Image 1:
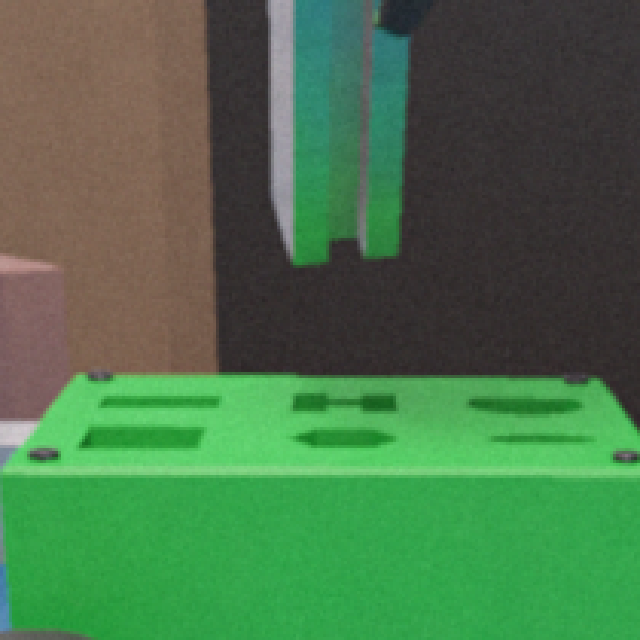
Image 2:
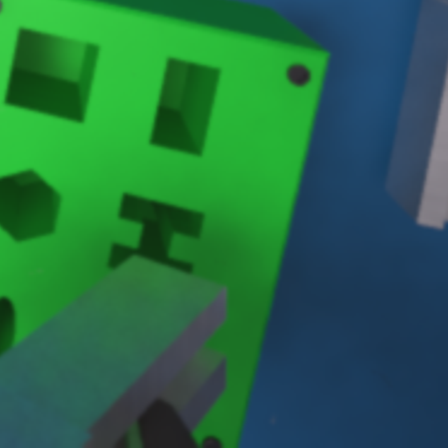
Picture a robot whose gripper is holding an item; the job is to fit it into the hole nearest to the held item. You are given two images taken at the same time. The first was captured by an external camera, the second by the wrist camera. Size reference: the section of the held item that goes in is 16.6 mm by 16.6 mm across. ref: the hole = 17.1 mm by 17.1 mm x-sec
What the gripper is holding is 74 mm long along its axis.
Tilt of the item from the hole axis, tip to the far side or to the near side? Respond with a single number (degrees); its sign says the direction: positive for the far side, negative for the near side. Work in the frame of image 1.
32.7

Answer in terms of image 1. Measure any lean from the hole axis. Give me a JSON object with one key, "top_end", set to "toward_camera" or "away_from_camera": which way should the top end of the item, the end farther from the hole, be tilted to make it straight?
{"top_end": "away_from_camera"}

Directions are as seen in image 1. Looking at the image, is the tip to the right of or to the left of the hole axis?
Left

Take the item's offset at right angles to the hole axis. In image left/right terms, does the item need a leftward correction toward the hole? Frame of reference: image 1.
No

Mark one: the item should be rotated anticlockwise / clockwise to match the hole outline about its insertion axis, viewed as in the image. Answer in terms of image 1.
clockwise

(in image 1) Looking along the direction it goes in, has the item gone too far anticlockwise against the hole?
Yes

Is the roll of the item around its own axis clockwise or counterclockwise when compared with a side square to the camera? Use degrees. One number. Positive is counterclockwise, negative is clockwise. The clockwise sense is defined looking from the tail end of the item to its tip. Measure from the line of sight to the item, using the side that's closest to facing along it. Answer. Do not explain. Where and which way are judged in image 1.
12.7

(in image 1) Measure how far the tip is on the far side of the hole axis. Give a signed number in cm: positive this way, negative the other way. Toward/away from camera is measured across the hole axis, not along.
0.0
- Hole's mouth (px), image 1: [344, 403]
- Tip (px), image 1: [334, 226]
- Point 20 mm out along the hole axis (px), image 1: [343, 278]
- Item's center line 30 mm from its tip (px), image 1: [337, 58]
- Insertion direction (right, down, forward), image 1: [-0.02, 0.93, 0.36]
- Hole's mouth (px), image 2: [155, 240]
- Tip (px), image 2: [178, 318]
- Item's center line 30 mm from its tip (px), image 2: [94, 401]
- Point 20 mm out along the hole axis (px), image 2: [171, 297]
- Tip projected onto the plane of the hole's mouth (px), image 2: [155, 234]
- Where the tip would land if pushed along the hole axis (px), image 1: [336, 403]

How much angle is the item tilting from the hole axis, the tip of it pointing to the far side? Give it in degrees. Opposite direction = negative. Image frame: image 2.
14.2

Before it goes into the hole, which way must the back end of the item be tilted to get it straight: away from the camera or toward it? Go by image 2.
The back end must be tilted 14.2° away from the camera.
